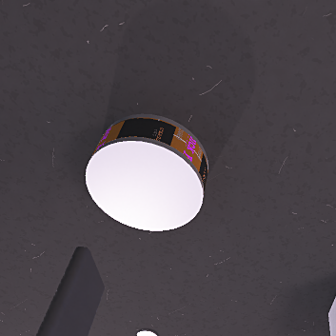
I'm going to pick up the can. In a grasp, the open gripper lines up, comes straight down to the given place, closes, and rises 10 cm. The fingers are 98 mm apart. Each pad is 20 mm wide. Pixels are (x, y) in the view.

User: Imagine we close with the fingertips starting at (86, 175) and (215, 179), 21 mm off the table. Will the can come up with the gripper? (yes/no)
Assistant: yes
